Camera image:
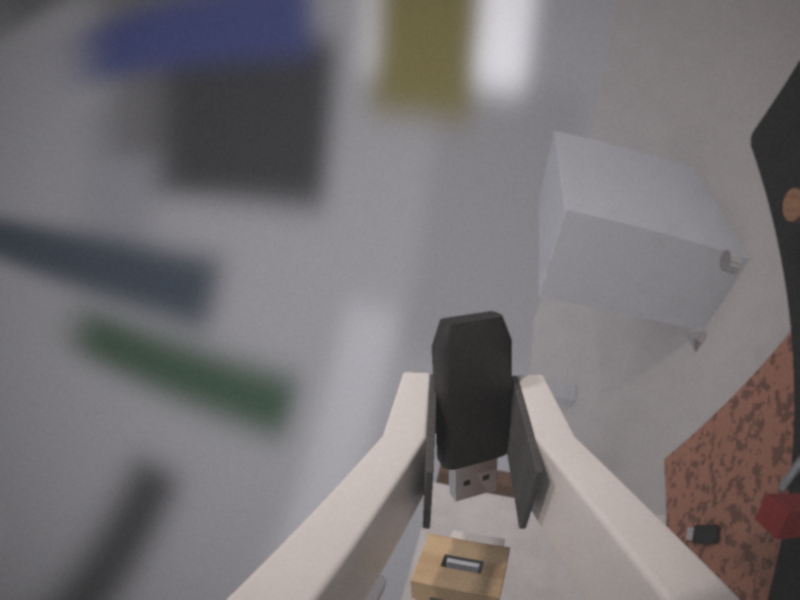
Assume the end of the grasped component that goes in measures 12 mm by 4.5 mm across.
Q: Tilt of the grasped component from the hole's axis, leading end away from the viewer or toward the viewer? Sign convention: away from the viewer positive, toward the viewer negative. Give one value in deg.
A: -9
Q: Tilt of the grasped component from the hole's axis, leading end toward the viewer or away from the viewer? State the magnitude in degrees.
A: toward, 9°
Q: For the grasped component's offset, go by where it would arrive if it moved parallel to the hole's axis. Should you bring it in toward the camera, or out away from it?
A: In toward the camera
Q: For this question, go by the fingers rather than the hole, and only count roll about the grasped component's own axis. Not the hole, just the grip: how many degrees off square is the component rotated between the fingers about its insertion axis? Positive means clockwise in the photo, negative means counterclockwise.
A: -20°
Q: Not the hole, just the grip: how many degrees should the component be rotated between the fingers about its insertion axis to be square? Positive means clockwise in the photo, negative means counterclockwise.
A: 20°
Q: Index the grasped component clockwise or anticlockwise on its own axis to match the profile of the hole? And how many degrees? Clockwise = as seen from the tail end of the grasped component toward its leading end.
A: clockwise, 34°
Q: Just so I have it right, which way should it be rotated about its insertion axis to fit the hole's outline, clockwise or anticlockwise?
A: Clockwise
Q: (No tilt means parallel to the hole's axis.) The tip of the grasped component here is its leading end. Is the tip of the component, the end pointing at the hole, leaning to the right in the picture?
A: Yes
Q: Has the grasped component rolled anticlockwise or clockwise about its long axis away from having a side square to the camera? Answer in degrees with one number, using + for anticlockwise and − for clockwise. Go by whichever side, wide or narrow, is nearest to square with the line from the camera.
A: +24
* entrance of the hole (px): [462, 563]
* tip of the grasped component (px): [472, 491]
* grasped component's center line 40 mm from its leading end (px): [472, 353]
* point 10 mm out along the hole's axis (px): [464, 546]
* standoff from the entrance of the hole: 24.3 mm
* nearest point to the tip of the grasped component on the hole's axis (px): [467, 516]
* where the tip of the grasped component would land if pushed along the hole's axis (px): [467, 541]
